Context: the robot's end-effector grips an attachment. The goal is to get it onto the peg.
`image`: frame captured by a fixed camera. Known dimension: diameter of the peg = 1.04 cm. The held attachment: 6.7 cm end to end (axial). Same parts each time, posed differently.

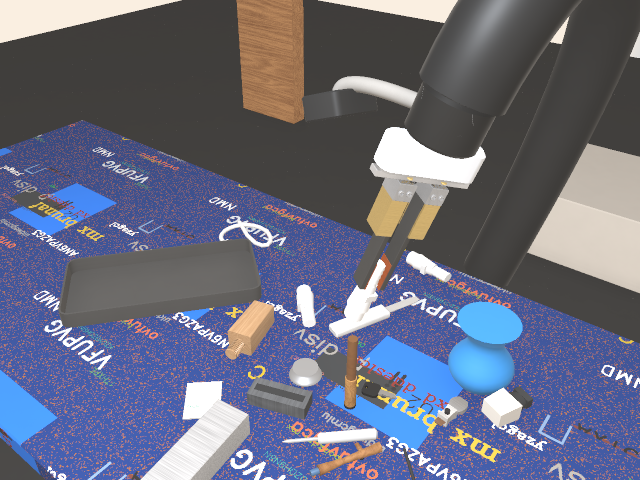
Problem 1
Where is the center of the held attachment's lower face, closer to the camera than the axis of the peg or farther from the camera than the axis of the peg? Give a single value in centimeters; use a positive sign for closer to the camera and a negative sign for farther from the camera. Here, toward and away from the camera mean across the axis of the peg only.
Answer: -0.2
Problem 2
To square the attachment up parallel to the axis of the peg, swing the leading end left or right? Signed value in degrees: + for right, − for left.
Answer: +19
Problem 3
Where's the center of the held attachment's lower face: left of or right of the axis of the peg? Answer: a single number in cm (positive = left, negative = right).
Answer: +0.1

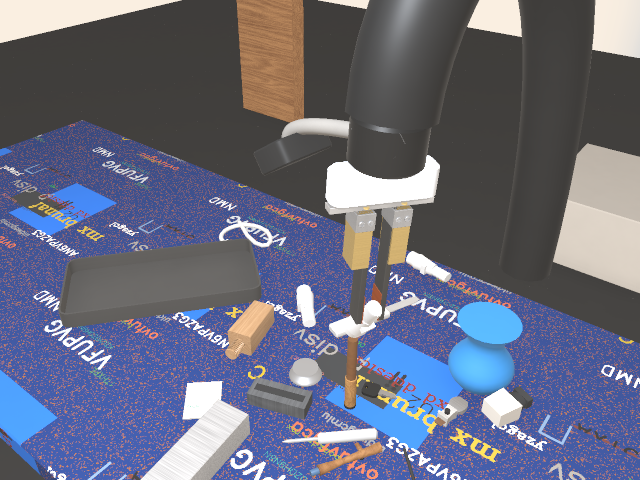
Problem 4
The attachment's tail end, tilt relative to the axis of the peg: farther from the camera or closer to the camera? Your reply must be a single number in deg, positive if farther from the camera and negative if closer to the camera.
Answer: -31
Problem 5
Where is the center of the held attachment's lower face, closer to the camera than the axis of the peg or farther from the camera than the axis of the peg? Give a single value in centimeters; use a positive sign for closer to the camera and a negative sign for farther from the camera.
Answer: 0.0
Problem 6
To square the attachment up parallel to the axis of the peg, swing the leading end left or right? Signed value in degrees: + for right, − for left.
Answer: +16
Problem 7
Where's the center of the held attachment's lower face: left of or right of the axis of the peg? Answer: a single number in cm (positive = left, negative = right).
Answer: 0.0

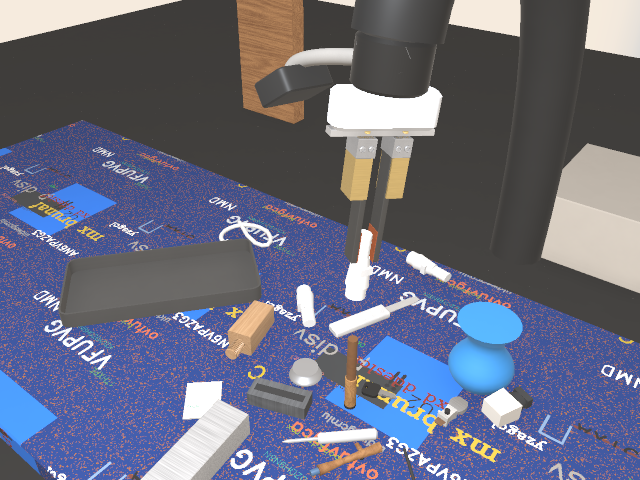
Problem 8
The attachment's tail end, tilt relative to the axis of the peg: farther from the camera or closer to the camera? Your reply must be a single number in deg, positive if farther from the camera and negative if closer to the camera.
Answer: +6
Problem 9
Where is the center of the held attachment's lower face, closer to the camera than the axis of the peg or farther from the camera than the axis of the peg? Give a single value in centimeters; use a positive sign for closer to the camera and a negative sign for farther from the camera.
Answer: +0.5
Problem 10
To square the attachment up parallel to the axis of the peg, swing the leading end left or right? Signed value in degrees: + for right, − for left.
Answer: +5
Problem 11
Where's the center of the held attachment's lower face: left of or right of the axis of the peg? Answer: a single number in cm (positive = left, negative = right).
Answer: 0.0

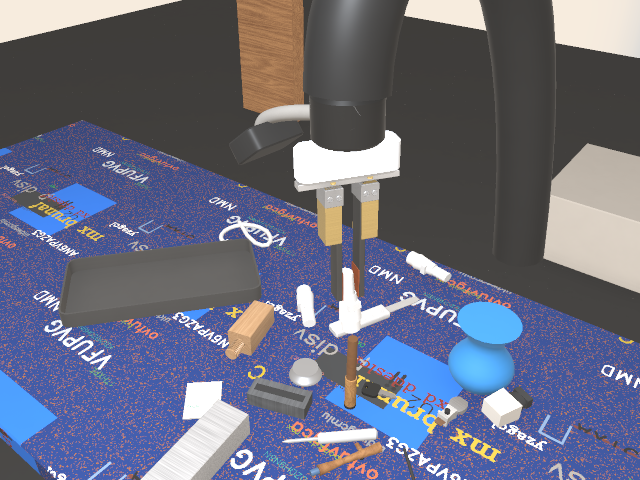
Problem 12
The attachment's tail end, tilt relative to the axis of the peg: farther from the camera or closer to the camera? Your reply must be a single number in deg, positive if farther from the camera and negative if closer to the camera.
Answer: +2
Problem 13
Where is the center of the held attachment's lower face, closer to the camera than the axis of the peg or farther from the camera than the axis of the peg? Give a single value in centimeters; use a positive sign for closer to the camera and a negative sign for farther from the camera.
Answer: -0.4
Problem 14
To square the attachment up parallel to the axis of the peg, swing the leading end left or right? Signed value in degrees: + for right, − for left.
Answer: -6
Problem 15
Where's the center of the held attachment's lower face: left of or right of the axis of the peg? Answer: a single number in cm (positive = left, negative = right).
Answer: +0.2
